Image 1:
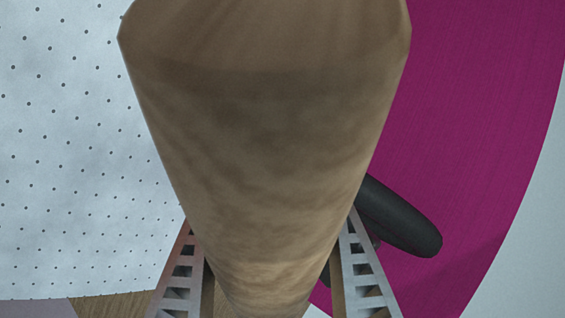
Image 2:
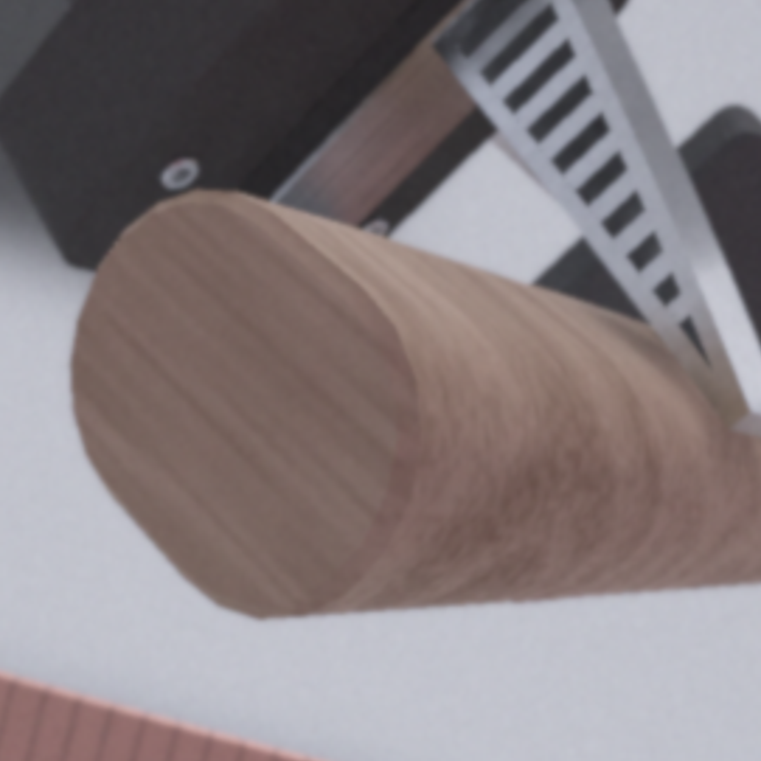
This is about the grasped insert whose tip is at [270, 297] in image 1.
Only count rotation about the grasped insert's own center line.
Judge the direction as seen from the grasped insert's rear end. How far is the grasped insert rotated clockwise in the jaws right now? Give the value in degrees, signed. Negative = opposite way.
15

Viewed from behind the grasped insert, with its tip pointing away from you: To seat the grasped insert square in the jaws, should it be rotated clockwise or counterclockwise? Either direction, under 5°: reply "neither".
counterclockwise

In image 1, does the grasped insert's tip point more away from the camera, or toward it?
away

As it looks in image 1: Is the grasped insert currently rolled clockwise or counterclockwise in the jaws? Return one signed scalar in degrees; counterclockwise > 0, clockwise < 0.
-15

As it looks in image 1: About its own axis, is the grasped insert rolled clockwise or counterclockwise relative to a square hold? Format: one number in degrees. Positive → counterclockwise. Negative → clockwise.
-15
